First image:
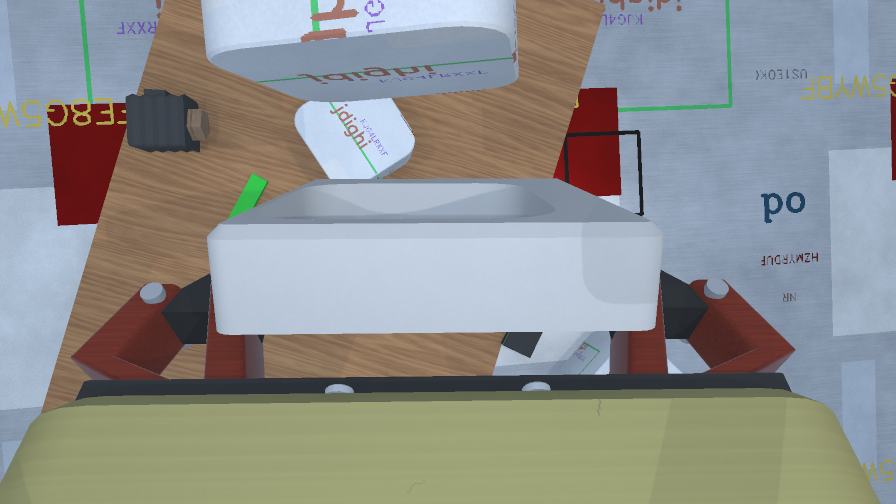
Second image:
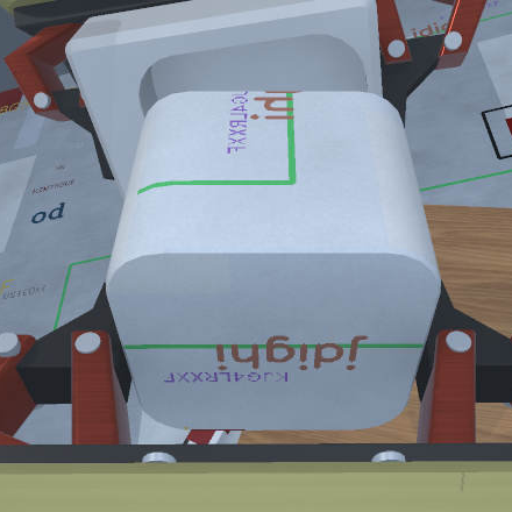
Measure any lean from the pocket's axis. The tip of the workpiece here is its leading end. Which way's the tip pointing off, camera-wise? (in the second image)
Toward the camera.
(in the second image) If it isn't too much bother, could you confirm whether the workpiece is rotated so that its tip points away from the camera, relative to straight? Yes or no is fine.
No
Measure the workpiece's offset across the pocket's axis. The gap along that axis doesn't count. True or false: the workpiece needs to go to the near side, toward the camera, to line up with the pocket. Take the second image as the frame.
False
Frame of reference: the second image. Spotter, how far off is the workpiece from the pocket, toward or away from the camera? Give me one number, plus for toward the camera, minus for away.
+3.9 mm
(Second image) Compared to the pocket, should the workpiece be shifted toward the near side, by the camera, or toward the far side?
Toward the far side, 3.9 mm.
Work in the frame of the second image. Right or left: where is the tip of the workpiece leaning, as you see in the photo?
left
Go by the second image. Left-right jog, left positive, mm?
4.3 mm
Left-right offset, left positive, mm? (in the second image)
-4.3 mm
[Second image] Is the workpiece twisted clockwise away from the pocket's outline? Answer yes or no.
Yes
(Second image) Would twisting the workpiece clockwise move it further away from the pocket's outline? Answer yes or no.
Yes
